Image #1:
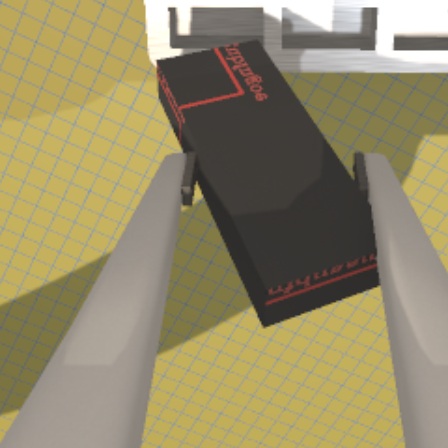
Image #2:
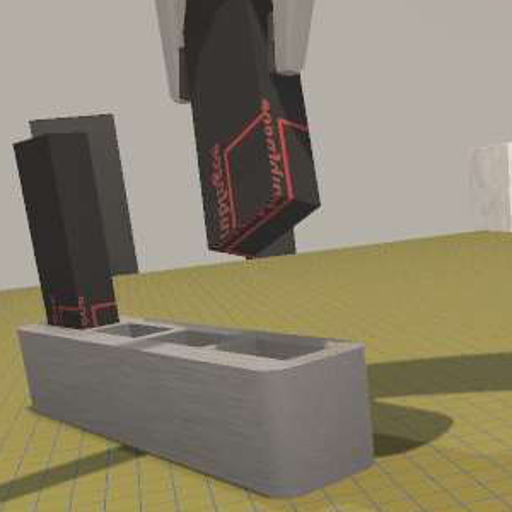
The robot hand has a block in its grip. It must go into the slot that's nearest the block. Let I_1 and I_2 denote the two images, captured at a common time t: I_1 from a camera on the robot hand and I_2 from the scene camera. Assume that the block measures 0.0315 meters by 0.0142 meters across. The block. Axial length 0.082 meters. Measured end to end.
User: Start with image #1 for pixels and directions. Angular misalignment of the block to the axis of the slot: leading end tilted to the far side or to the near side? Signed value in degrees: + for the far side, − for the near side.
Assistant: -11
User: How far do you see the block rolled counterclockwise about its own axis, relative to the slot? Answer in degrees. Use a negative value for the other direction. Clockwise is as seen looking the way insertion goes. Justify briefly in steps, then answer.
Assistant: Across its leading end, its midline runs from (157, 79) to (256, 57)
Matched to the slot, that would run from (157, 78) to (256, 58)
So it's rolled about 0°
Answer: 0
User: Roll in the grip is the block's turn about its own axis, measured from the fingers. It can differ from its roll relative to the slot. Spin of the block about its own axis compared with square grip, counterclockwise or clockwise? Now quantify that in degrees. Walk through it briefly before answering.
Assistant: Across its leading end, its midline runs from (157, 79) to (256, 57)
Square in the fingers, that would run from (157, 82) to (256, 55)
So it's rolled about 4° clockwise
Answer: 4° clockwise
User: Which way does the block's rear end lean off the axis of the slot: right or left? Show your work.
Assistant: Leading end at (208, 68)
50 mm back along its center line: (274, 184)
If it were straight, that would be at (187, 146)
The difference has a component of 96.0 px right
At about 4.12 px/mm, that's 96.0 / 4.12 = 23.3 mm
Its rear end leans asin(23.3 / 50) = 28° that way, so its leading end points left
Answer: right
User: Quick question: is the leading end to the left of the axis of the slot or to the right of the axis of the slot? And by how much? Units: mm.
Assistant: 0.8 mm right
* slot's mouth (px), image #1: (216, 27)
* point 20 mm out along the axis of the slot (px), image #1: (211, 47)
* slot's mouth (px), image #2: (269, 348)
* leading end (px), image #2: (262, 228)
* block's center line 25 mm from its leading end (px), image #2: (251, 144)
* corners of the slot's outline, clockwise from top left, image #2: (212, 349), (255, 338), (330, 347), (284, 360)
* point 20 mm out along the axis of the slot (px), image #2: (259, 273)
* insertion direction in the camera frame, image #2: [0.10, 0.96, 0.25]
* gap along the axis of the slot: 31.2 mm
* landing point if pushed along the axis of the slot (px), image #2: (276, 346)
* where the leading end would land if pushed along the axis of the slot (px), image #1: (217, 35)
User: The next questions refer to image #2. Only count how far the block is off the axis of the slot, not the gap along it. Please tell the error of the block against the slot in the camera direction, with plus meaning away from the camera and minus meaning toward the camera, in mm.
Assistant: +1.6 mm
